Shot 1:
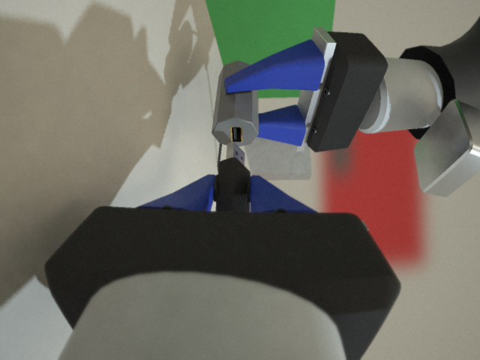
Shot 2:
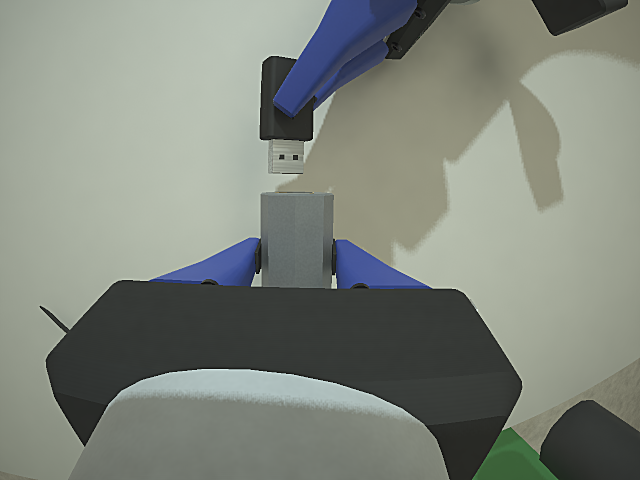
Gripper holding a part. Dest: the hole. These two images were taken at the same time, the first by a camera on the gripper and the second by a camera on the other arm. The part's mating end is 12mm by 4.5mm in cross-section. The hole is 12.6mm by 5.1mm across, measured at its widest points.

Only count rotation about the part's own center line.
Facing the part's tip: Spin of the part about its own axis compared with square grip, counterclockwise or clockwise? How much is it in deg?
29° clockwise
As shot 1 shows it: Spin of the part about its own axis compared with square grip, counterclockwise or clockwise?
counterclockwise
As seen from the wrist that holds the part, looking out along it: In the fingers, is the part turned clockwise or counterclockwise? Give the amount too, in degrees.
29° counterclockwise
